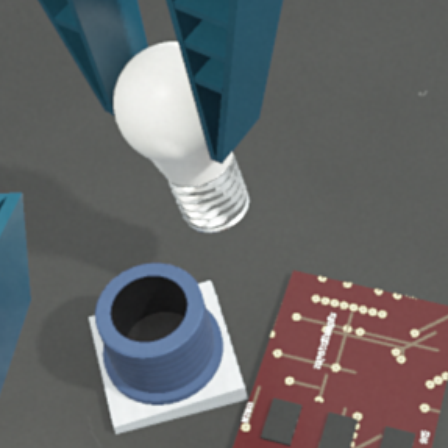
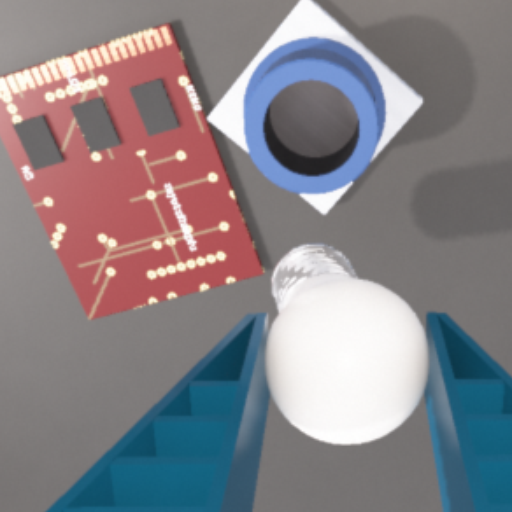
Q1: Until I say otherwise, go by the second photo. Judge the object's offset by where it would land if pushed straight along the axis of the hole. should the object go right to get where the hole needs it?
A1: no
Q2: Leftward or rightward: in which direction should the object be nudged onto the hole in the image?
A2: Leftward
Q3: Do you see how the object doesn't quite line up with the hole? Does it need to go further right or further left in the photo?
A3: It needs to go further left.
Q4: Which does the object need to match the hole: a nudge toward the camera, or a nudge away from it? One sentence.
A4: It needs a nudge toward the camera.
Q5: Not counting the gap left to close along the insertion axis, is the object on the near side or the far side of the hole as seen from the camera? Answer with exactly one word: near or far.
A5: far
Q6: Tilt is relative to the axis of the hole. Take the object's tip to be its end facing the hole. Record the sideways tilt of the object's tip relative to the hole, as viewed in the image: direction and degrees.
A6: Left, 12°
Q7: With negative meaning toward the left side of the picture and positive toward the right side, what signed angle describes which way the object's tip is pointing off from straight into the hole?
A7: -12°
